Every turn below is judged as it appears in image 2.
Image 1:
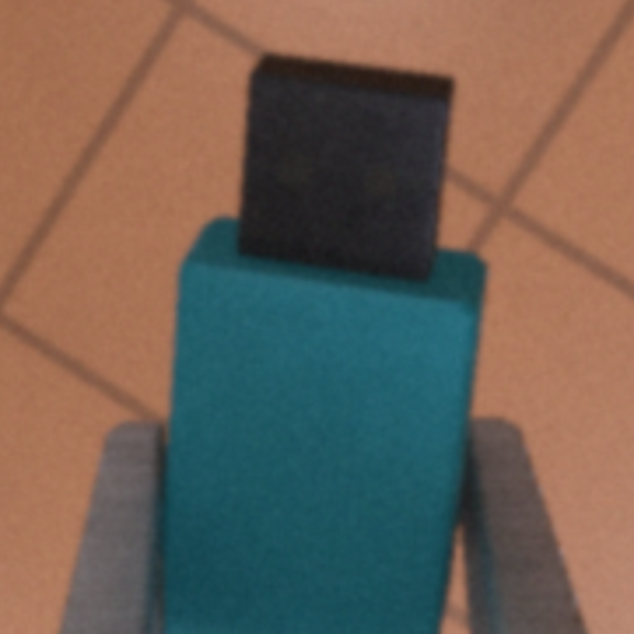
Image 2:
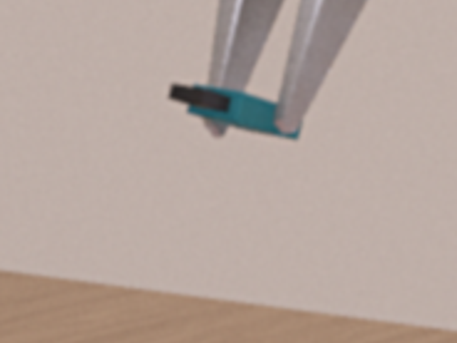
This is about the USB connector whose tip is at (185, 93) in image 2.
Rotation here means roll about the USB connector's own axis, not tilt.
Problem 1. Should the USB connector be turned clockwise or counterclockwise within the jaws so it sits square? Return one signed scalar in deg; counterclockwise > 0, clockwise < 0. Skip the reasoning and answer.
12
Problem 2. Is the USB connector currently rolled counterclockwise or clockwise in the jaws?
Clockwise
